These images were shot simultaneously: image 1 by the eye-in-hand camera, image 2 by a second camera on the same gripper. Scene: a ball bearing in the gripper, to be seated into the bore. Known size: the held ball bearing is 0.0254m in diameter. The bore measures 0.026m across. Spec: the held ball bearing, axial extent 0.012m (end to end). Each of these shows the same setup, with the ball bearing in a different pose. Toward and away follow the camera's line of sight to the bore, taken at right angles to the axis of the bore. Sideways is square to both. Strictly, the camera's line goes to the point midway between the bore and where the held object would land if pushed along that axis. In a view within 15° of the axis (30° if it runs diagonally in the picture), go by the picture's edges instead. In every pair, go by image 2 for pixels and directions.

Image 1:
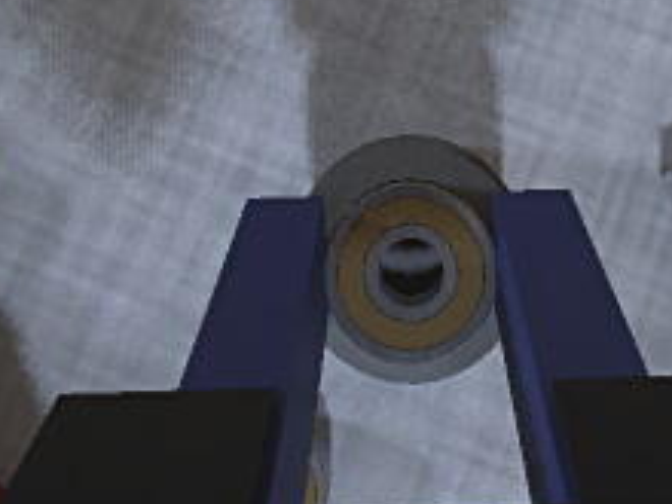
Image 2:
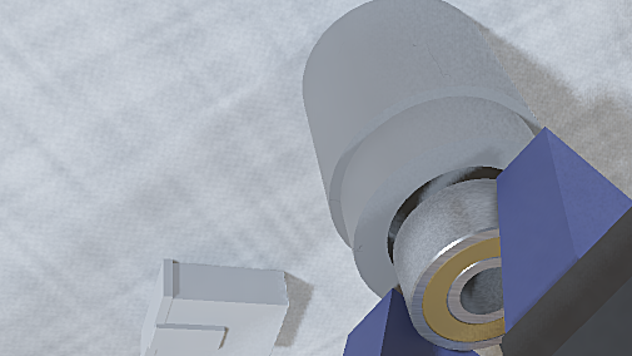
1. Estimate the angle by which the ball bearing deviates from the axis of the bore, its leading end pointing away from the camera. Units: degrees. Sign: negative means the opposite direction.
0
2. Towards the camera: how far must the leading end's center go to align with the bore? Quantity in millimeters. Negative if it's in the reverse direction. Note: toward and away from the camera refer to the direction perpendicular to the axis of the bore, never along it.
0.0
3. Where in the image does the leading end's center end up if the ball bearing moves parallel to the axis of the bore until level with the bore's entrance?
(462, 229)
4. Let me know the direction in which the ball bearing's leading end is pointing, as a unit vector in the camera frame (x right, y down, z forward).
[-0.31, -0.47, 0.83]

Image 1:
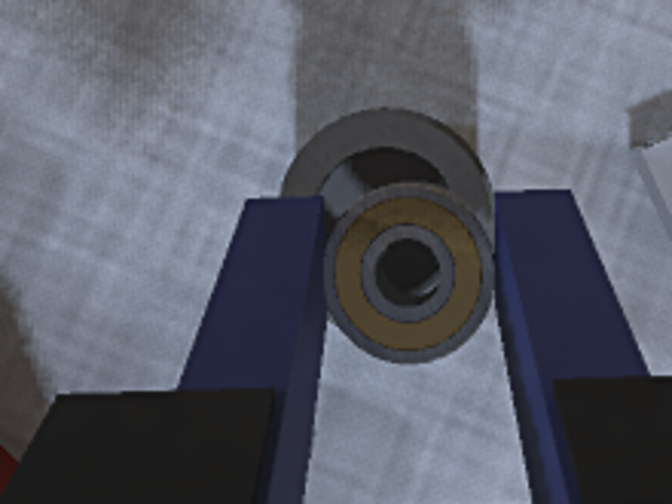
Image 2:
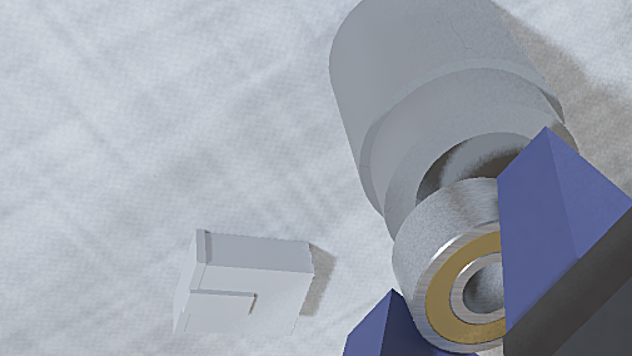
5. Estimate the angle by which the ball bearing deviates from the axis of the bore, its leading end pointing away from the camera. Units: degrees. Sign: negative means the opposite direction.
3
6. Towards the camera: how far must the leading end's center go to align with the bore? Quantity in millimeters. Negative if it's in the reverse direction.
-2.6
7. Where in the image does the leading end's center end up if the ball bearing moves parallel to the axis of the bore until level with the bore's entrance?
(446, 199)
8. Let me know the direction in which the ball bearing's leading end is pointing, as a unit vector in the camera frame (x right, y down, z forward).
[-0.37, -0.39, 0.84]

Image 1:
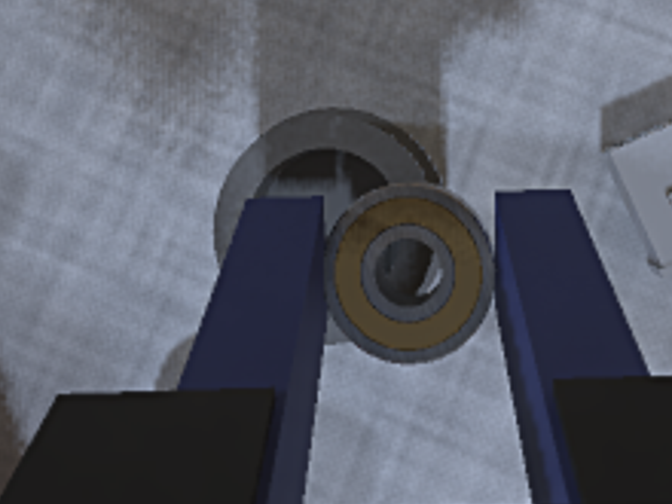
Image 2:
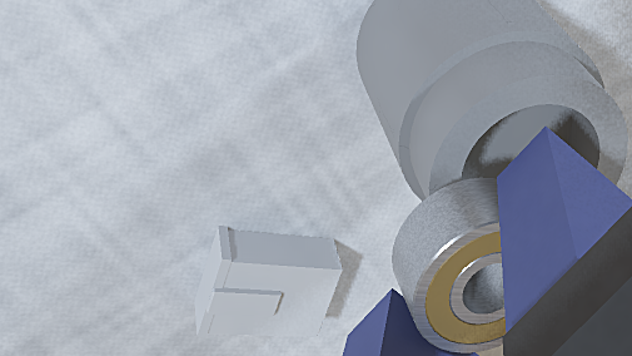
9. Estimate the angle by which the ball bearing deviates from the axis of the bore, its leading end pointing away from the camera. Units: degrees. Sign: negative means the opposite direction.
1
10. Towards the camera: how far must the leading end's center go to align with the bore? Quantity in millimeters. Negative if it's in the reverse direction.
0.8
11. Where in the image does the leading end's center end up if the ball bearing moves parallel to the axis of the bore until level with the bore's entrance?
(454, 219)
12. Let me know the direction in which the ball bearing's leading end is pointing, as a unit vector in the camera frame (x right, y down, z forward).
[-0.37, -0.40, 0.84]

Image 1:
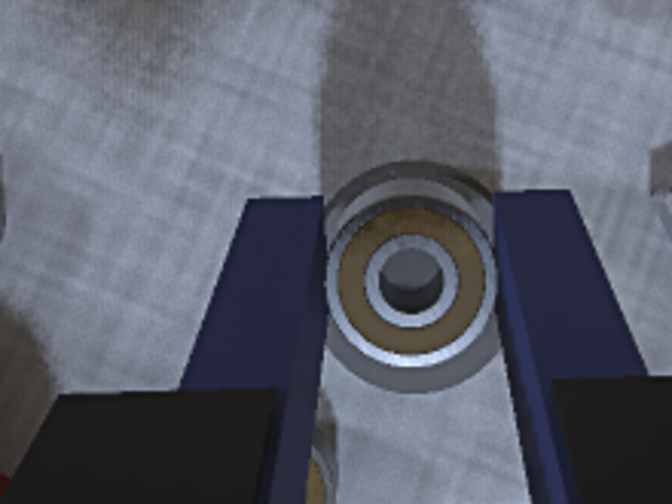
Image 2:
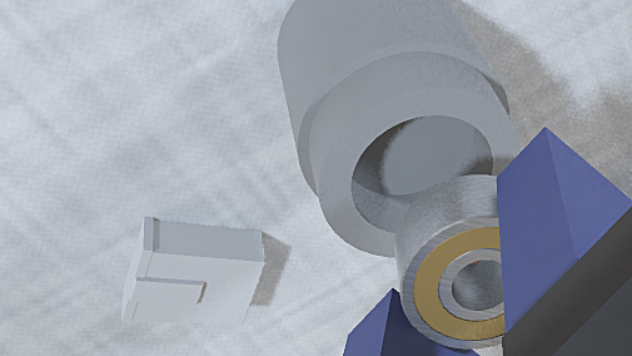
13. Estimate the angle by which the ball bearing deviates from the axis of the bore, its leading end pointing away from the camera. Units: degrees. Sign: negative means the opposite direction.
8
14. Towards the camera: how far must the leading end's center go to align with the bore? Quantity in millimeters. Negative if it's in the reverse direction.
4.1
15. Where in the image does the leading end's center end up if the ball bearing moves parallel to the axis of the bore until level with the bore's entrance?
(446, 185)
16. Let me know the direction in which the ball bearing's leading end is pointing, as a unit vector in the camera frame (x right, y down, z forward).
[-0.18, -0.38, 0.91]

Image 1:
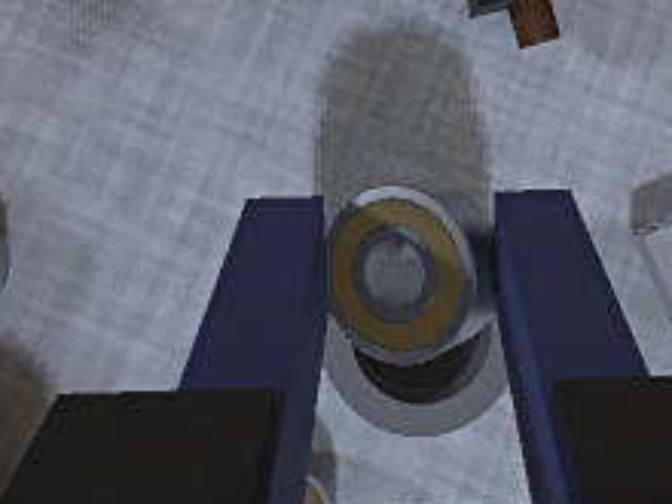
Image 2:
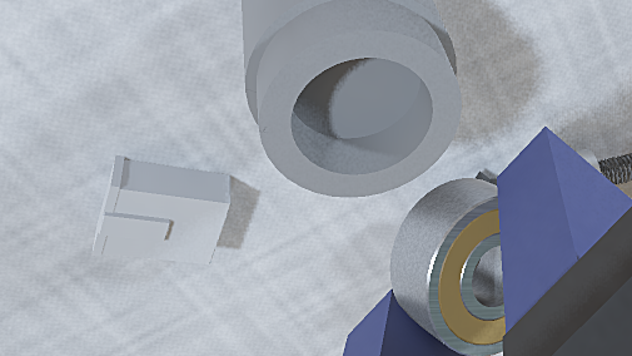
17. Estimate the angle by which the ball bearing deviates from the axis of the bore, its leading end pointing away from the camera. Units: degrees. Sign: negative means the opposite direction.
18
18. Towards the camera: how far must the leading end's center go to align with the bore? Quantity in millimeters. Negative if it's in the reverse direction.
12.2
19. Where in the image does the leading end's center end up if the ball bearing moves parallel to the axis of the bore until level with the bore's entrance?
(425, 153)
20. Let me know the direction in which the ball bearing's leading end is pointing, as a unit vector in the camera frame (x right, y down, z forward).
[-0.56, -0.09, 0.82]
